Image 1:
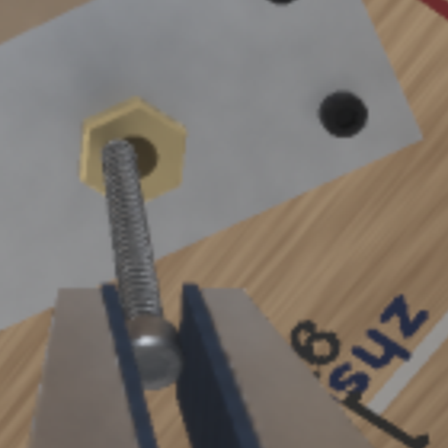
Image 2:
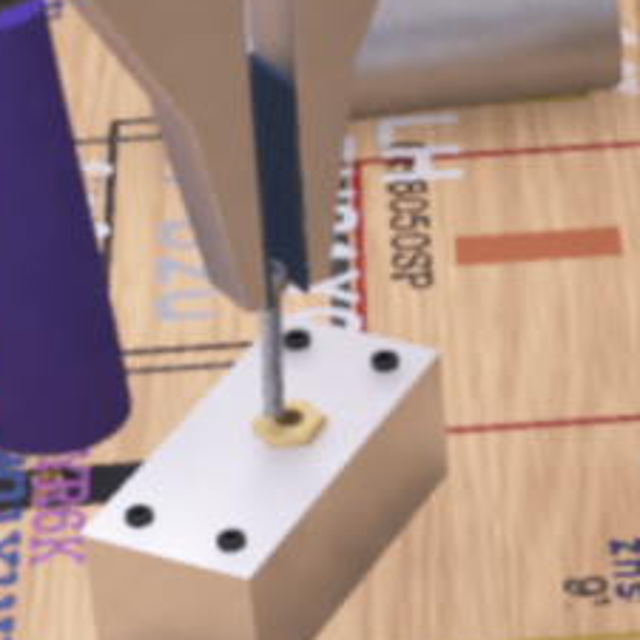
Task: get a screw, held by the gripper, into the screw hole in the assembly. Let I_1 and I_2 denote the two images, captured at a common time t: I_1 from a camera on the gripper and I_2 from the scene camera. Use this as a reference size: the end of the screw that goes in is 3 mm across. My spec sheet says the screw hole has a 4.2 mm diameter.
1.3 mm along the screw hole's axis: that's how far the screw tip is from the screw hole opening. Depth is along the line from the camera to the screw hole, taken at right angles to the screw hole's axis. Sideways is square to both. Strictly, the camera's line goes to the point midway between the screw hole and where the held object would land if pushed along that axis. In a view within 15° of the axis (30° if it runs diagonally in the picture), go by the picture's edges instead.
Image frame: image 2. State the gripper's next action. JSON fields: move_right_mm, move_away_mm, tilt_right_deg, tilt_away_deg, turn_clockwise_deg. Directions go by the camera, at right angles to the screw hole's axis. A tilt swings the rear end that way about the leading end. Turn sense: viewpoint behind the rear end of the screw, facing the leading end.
{"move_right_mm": 1.9, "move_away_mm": 0.0, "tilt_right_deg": -3, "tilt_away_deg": 10, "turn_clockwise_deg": 0}
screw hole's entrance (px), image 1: [133, 158]
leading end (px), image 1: [117, 152]
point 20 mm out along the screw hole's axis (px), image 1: [176, 270]
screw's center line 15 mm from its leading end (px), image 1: [134, 265]
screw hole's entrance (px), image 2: [288, 417]
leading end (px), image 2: [273, 411]
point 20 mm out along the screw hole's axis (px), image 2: [275, 292]
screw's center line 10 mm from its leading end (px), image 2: [272, 357]
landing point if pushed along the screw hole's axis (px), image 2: [274, 419]
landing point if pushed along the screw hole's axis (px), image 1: [115, 147]
